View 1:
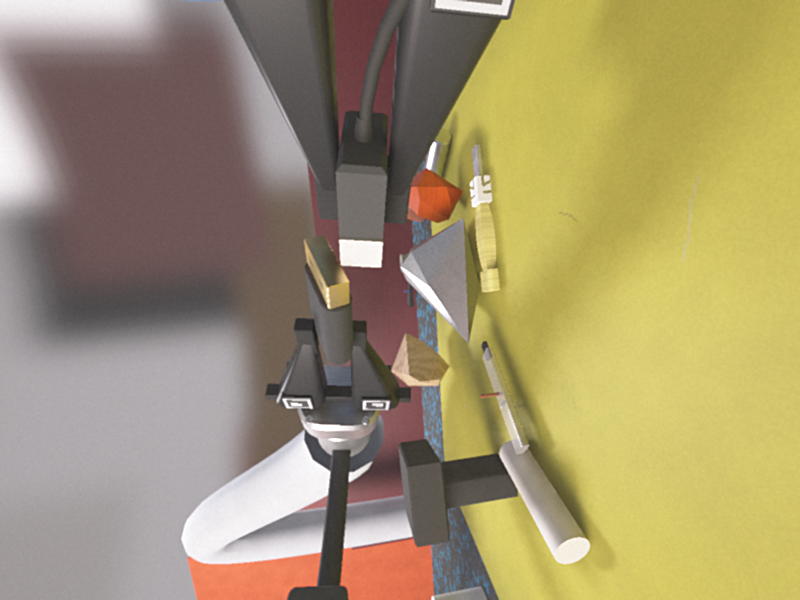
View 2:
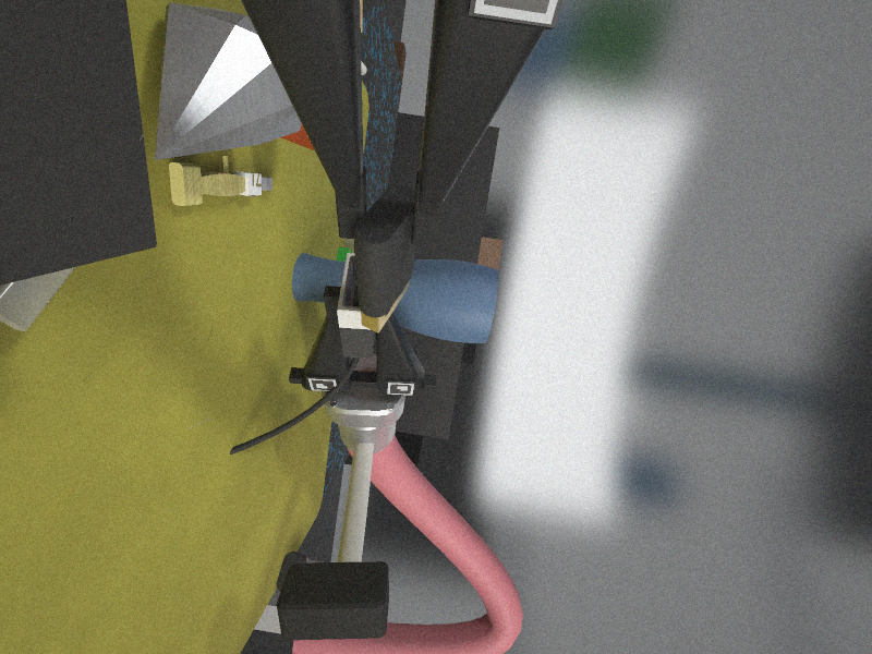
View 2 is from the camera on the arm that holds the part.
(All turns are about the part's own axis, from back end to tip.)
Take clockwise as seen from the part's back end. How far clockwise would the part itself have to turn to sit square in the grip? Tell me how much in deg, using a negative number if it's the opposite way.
-25
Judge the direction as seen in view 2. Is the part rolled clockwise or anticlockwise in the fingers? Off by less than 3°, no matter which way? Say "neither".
clockwise
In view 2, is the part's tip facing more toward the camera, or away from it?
away
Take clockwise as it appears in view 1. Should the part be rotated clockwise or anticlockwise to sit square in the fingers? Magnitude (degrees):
clockwise, 25°
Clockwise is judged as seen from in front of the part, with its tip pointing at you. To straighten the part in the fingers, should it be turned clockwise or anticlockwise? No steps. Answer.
clockwise
